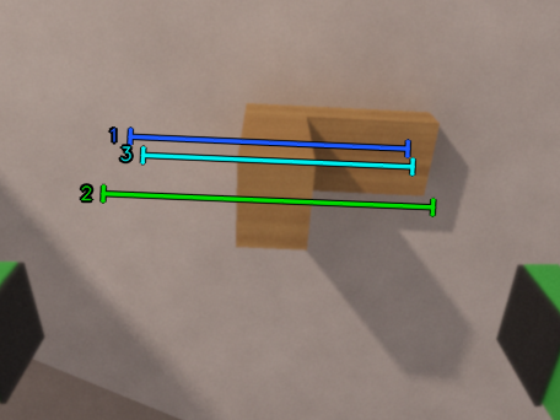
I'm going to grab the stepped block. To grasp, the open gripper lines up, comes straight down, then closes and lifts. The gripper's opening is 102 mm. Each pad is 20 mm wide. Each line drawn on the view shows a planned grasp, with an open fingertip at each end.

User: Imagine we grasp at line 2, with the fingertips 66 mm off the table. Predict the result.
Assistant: The fingers miss it, and close on air.
